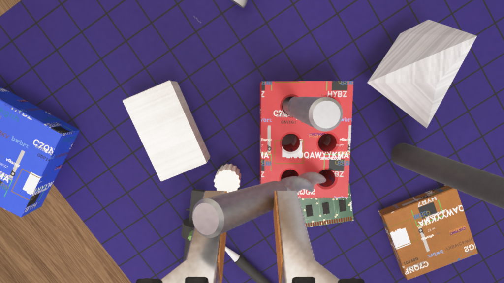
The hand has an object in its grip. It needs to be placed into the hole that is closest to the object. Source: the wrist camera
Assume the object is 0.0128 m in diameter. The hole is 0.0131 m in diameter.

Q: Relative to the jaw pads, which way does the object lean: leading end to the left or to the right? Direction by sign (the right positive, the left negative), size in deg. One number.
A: 27.9
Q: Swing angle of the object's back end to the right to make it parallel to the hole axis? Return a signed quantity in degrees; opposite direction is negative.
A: 28.1
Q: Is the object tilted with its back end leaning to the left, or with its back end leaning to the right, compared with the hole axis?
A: left
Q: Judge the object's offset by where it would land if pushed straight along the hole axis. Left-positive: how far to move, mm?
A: -7.5 mm
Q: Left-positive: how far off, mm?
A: 7.5 mm
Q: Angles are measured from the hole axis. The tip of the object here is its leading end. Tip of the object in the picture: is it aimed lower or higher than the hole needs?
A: lower
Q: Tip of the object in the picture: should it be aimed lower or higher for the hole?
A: higher
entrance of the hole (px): [326, 178]
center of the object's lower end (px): [317, 179]
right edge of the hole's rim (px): [335, 178]
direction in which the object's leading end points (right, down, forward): [0.47, 0.01, 0.88]
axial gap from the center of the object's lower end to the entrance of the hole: 3.6 mm
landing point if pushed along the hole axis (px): [316, 177]
